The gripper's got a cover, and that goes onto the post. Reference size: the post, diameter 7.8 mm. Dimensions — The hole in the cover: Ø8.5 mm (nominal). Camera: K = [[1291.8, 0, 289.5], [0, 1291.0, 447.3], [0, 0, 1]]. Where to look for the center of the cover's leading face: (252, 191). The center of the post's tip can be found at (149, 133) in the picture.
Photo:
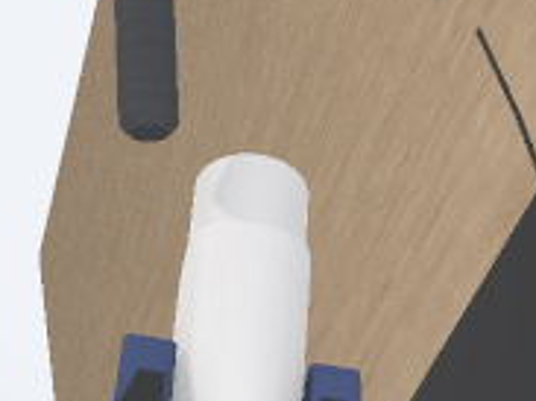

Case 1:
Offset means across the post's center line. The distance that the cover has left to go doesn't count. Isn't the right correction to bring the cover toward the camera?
Yes
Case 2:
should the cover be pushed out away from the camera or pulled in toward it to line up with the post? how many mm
pulled in toward the camera, 13.3 mm
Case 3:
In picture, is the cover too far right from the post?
Yes
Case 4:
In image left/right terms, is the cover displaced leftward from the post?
No
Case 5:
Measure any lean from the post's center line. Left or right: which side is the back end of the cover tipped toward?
Left
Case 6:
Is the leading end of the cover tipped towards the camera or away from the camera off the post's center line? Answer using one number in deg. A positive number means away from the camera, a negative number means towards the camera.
17.4
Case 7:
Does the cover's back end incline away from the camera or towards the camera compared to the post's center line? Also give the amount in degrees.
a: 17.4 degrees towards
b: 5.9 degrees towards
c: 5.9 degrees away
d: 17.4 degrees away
a
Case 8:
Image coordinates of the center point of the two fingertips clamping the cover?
(233, 395)
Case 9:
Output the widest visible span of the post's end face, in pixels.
40
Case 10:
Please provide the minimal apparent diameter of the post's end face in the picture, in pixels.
18
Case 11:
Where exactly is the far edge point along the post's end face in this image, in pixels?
(150, 142)
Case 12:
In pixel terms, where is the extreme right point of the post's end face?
(169, 132)
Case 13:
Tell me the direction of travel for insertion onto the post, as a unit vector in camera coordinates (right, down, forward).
[-0.06, -0.98, 0.20]
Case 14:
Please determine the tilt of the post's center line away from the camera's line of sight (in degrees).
64.3
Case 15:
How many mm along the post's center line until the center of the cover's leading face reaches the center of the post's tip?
2.7 mm
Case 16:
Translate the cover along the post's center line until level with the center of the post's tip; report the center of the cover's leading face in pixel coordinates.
(251, 172)
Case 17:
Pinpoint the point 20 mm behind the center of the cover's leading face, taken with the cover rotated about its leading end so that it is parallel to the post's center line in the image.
(259, 329)
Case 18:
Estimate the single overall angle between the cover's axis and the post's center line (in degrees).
18.7
